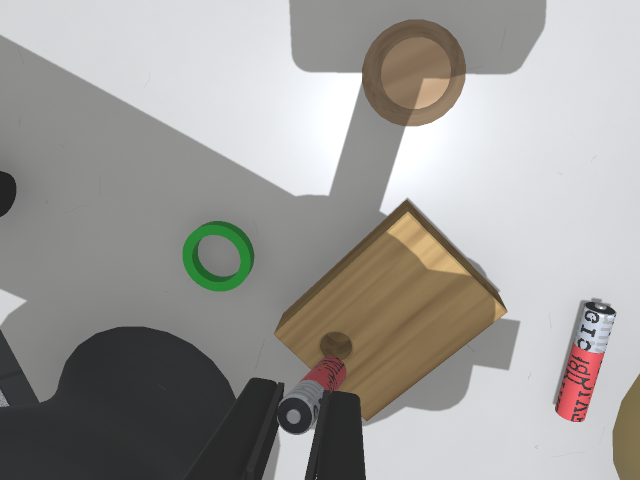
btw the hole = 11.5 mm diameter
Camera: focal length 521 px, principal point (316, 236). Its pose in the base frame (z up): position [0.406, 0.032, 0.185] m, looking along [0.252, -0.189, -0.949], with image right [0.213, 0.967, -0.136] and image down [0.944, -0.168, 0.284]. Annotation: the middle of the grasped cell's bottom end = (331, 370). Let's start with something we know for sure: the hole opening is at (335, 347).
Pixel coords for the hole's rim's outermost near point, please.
(338, 333)
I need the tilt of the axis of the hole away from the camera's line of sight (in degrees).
29
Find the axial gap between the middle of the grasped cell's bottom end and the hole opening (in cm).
0.9
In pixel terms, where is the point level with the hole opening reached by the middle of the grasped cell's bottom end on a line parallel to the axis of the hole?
(334, 358)
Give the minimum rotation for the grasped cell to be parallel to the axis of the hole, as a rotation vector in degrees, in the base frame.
[-4, 16, 0]
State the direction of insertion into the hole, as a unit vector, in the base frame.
[0.00, 0.00, -1.00]
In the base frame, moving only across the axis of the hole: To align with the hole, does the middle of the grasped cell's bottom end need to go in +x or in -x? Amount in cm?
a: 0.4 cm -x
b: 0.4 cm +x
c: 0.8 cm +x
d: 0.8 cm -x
a
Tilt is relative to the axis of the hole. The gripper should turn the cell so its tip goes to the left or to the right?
So the tip goes to the left.
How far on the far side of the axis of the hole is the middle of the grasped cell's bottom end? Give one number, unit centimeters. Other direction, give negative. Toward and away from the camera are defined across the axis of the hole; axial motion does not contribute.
0.4
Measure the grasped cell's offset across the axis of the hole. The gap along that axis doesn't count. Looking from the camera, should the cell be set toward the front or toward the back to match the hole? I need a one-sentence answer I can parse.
It should be set toward the front.
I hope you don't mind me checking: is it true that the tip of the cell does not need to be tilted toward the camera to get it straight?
No
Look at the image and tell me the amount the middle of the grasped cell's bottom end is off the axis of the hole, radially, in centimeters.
0.4
